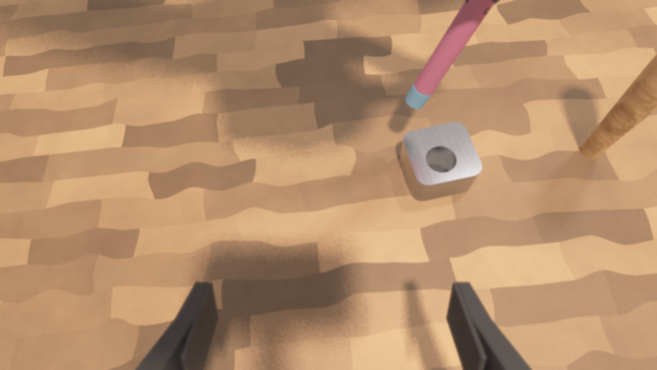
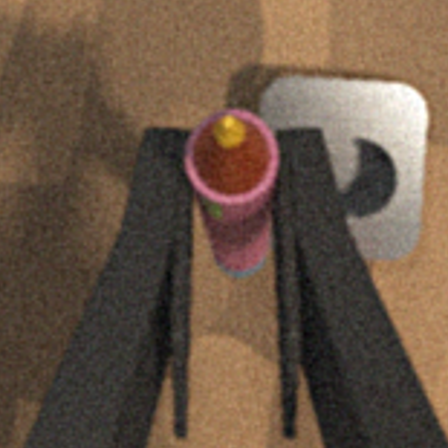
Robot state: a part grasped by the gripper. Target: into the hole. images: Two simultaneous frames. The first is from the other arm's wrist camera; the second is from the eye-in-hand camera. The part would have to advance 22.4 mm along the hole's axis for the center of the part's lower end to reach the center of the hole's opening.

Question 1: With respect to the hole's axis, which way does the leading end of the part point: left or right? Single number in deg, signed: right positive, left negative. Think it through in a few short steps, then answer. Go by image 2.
Leading end at (239, 248)
50 mm back along its center line: (236, 212)
If it were straight, that would be at (242, 333)
The difference has a component of 5.8 px left
At about 6.48 px/mm, that's 5.8 / 6.48 = 0.9 mm
Its rear end leans asin(0.9 / 50) = 1° that way, so its leading end points right
So: +1

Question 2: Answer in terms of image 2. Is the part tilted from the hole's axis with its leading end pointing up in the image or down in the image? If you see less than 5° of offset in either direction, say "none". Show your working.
Leading end at (239, 248)
50 mm back along its center line: (236, 212)
If it were straight, that would be at (242, 333)
The difference has a component of 115.0 px up in the image
At about 6.65 px/mm, that's 115.0 / 6.65 = 17.3 mm
Its rear end leans asin(17.3 / 50) = 20° that way, so its leading end points down in the image
So: Down

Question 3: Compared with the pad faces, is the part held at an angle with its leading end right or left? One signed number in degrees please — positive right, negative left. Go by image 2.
+1

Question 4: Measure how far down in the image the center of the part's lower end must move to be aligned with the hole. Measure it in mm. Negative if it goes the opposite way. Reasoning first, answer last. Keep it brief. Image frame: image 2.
Leading end at (239, 248), hole at (358, 177)
Gap along the axis ≈ 22.4 mm
Pushed straight in, it lands at (238, 221)
Its miss has a component of 44.1 px down in the image
Scale that way ≈ 4.7 px/mm
Offset = 44.1 / 4.7 = 9.4 mm
So: -9.4

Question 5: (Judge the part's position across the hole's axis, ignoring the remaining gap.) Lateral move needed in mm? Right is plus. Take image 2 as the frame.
26.2 mm

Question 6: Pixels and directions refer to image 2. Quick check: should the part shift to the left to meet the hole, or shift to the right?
It should shift to the right.

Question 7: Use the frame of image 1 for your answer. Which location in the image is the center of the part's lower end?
(413, 102)

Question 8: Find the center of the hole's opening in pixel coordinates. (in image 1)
(441, 159)

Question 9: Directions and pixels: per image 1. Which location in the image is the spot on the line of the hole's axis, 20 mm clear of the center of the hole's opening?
(448, 140)

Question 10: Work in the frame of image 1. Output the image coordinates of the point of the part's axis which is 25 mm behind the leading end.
(436, 67)

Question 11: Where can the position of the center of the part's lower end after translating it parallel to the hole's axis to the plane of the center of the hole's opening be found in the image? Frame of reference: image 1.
(408, 126)

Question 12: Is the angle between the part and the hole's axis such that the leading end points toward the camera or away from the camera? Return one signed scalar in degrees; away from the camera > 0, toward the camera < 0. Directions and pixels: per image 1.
-13

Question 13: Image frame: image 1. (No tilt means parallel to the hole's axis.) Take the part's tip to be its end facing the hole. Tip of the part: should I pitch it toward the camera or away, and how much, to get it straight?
Away, 13°
